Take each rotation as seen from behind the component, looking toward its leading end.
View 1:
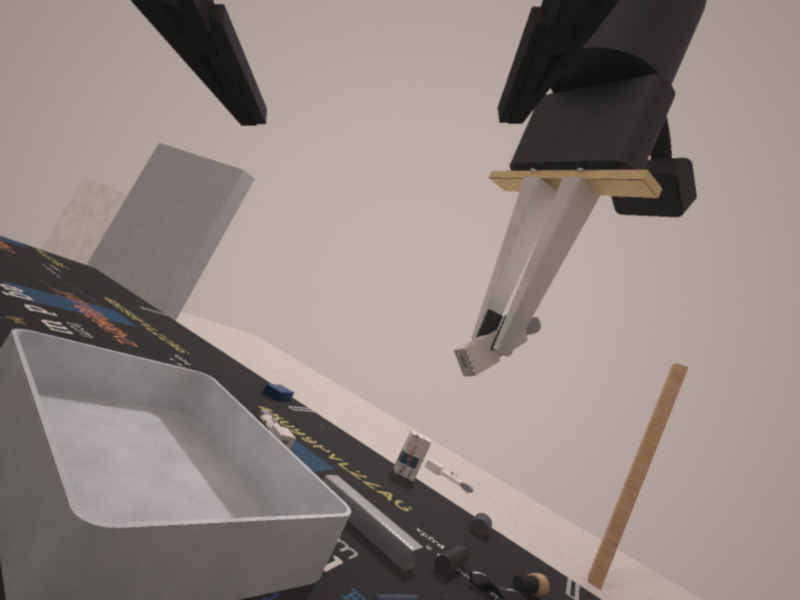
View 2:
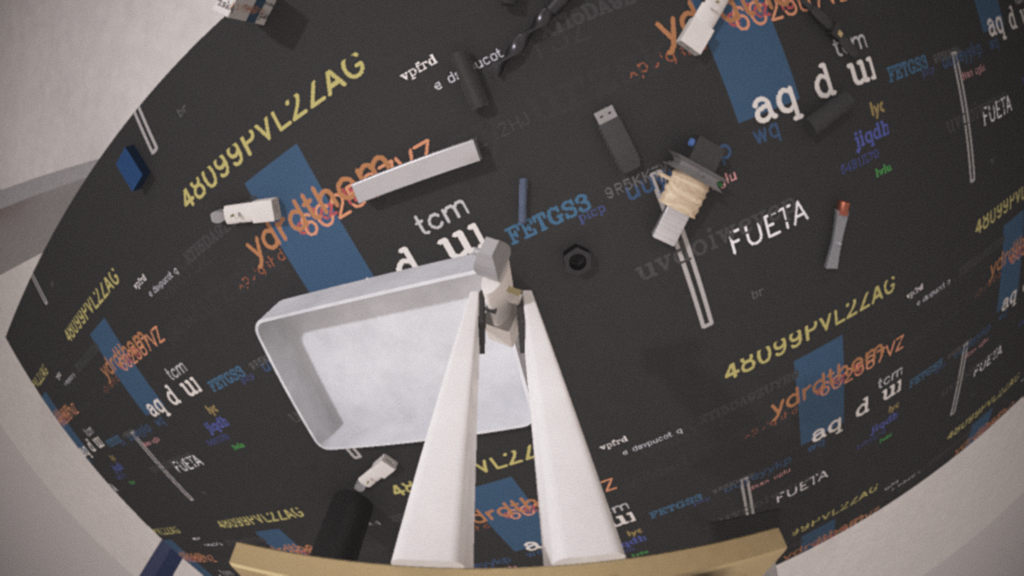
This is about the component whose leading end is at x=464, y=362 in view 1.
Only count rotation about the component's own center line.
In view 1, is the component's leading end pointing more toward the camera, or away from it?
toward
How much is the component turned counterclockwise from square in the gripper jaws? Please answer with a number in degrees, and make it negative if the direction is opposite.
-24
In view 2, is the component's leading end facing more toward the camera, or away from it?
away
